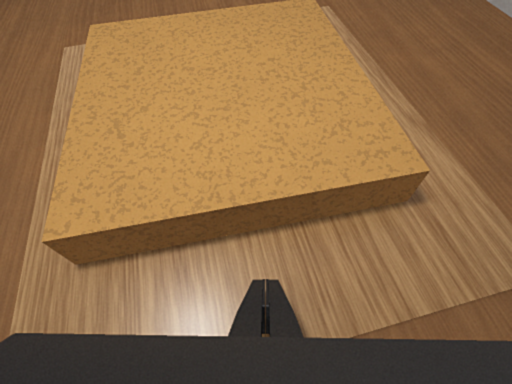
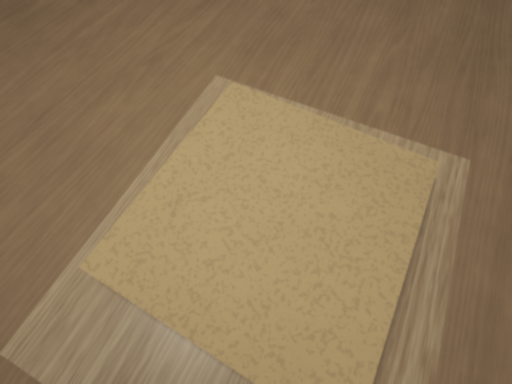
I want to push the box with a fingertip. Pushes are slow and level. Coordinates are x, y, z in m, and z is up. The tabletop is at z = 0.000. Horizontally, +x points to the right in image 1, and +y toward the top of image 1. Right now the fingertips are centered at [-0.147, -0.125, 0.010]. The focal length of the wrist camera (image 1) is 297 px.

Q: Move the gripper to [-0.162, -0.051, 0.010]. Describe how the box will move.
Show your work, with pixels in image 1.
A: The push goes from [265, 290] to [242, 176].
In image 1, it goes mostly up.
The center of mass is at [223, 98]. Projected to the push's height, it's at [224, 105].
The push's line passes through the center of mass.
Pushing up, through the center of mass, slides it with almost no turn.
Answer: It slides along with almost no turn.
